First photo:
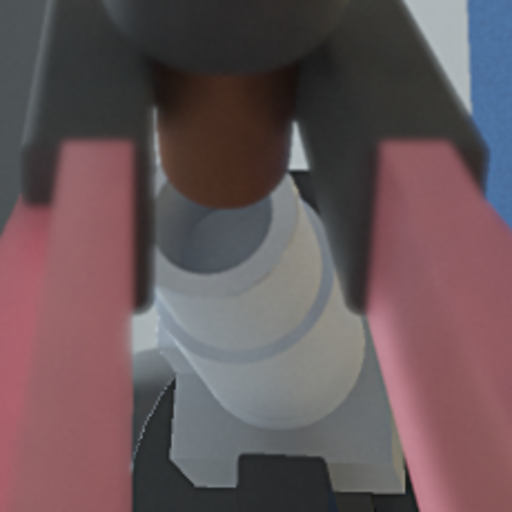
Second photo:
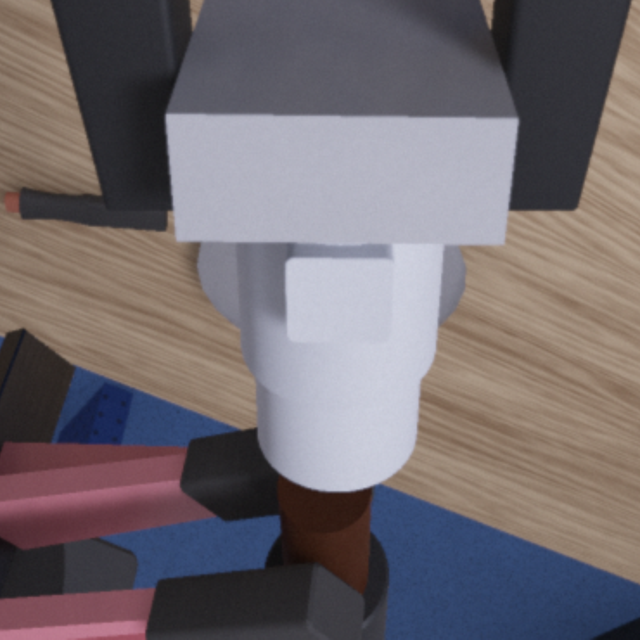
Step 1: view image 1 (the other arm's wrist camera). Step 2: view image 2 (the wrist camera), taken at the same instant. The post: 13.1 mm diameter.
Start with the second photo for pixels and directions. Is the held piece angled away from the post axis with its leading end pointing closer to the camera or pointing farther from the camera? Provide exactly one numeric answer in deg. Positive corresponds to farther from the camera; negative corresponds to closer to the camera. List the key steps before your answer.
If it were straight, the held piece would be seen about 30° from end-on
It's seen about 44° from end-on
Its tail end leans 44 - 30 = 14° farther from the camera, so its leading end points closer to the camera
Answer: -14

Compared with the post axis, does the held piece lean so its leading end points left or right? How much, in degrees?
1 degree left

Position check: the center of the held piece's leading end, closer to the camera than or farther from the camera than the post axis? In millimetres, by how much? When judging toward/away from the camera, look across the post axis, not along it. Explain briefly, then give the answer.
The second photo: leading end at (337, 428), post at (324, 486)
The first photo: leading end at (210, 213), post at (224, 147)
Let g be the gap along the axis, d the offset away from the second photo's camera, and s the offset to the right in the second photo
s ≈ 1.7 mm
In the second photo it looks 6.7 mm out along the axis: 0.46 g + 0.89 d - 0.01 s = 6.7
In the first photo it looks -1.5 mm across the axis (right is positive): 1.0 d + 0.07 s = -1.5
Solving: g = 17.7 mm, d = -1.6 mm
Answer: 1.6 mm closer
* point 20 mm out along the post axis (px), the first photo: (224, 237)
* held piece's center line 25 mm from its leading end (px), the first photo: (258, 301)
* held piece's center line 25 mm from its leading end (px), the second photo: (339, 267)
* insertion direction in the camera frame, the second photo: [0.00, 0.74, 0.68]
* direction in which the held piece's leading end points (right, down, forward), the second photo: [-0.02, 0.87, 0.48]
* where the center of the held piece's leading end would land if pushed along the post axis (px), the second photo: (337, 497)
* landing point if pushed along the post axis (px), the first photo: (209, 131)
